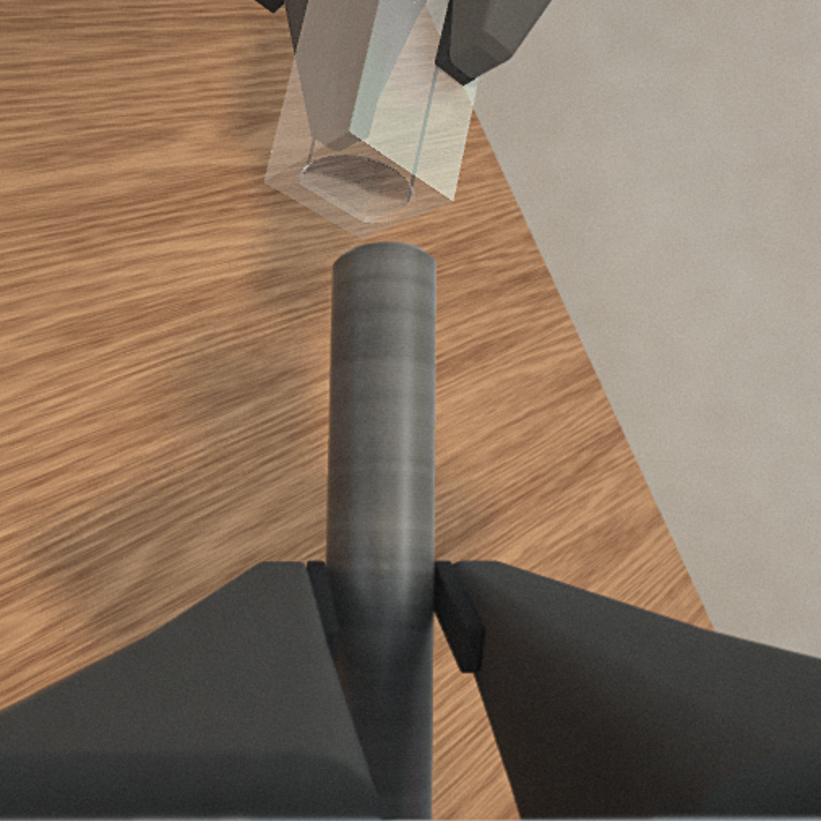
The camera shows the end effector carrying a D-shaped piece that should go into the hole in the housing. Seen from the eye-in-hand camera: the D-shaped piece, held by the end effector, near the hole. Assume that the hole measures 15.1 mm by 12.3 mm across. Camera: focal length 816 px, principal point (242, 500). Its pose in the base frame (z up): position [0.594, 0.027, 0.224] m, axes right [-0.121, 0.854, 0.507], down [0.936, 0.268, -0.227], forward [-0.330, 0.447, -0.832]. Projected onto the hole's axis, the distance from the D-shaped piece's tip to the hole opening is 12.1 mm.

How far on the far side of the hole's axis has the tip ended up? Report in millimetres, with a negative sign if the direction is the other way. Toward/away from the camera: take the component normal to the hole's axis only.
-6

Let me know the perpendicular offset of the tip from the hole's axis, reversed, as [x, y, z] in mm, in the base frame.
[-1.7, -1.8, -7.7]

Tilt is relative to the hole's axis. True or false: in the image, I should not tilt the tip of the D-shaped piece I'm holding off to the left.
True

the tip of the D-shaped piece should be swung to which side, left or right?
right

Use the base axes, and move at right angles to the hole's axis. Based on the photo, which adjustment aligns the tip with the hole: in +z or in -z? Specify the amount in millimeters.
-z, 8 mm

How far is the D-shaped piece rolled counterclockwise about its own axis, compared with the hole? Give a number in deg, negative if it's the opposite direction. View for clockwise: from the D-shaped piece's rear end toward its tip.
11

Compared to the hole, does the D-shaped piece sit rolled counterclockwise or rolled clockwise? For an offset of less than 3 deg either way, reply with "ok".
Counterclockwise

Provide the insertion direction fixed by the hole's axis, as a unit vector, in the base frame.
[-0.98, 0.00, 0.21]

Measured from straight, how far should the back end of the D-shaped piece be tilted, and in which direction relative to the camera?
2°, toward the camera

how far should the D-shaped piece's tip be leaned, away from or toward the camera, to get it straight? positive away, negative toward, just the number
+2°
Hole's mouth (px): (355, 191)
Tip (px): (383, 260)
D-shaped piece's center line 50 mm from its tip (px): (377, 653)
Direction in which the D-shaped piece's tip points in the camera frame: [0.03, -0.99, 0.12]
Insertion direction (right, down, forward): [0.23, -0.96, 0.14]
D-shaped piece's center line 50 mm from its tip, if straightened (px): (299, 643)
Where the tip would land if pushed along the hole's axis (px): (402, 176)
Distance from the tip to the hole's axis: 8 mm
